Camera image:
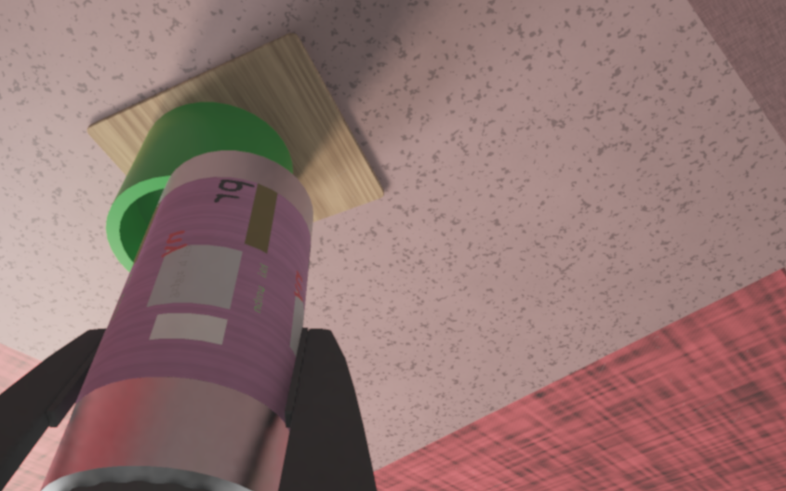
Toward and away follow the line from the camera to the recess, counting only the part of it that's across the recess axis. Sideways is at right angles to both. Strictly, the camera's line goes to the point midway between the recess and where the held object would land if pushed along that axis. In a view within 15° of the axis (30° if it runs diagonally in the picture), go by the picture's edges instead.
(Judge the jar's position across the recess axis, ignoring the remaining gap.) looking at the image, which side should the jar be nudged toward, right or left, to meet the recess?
left
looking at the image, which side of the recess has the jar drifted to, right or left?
right
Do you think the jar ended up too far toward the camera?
Yes
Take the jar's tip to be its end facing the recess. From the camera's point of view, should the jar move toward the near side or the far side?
Toward the far side.
